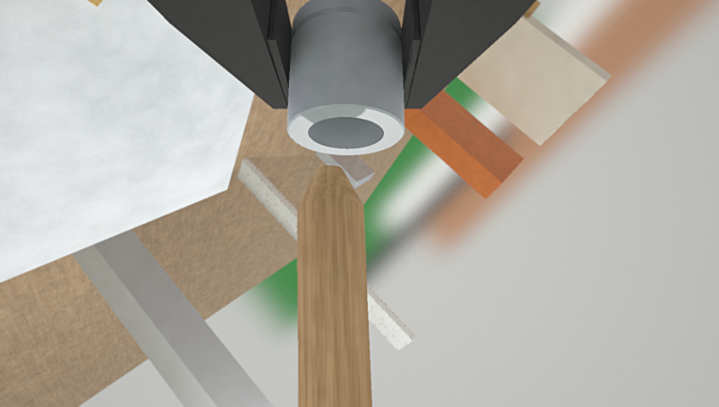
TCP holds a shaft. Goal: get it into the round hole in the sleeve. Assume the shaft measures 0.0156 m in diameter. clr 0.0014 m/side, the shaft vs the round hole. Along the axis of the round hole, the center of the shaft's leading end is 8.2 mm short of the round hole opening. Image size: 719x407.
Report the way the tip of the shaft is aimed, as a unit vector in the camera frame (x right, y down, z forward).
[-0.04, -0.98, 0.20]

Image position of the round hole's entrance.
(346, 134)

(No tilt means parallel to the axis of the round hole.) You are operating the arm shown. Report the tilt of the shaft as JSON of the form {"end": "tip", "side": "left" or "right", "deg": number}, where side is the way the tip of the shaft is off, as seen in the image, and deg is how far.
{"end": "tip", "side": "left", "deg": 2}

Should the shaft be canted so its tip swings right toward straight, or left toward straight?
Right

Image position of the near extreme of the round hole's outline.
(347, 117)

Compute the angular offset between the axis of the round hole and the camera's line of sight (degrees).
66

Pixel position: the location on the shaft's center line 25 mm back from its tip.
(332, 274)

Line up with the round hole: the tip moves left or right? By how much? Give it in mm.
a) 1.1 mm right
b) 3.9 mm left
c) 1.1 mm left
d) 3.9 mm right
d

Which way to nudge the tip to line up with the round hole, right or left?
Right

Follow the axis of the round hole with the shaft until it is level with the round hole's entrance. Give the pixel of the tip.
(330, 137)

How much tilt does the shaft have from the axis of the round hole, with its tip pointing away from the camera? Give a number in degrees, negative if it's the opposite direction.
-2

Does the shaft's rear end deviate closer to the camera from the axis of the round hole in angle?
No

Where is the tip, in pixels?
(329, 169)

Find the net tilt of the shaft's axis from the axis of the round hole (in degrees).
3
